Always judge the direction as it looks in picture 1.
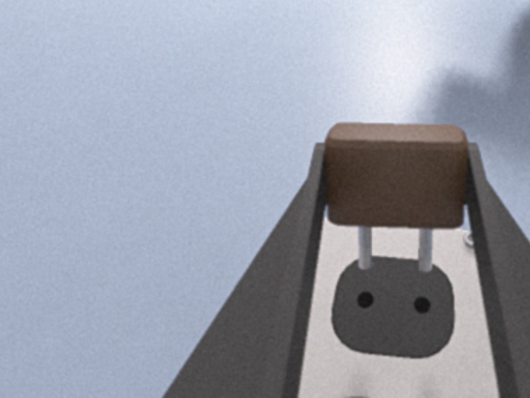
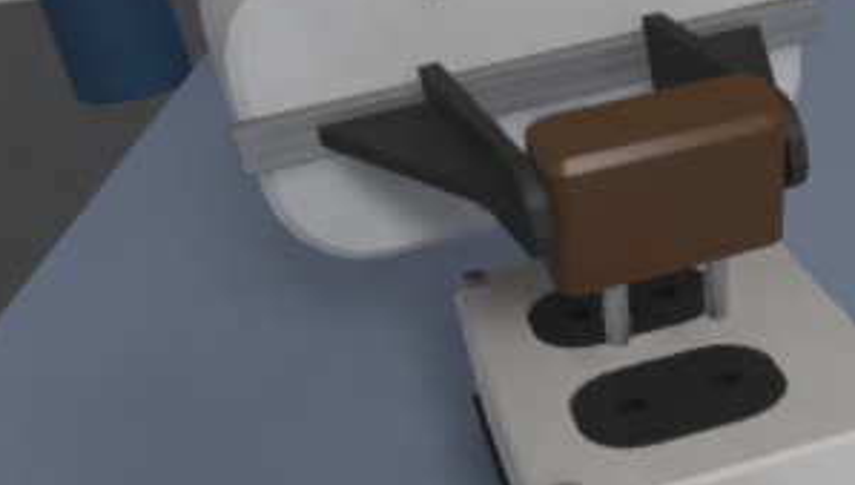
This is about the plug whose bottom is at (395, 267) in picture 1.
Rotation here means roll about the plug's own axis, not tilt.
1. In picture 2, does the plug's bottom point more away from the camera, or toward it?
away
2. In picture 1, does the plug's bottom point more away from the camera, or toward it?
away
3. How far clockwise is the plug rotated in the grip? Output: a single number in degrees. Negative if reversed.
3
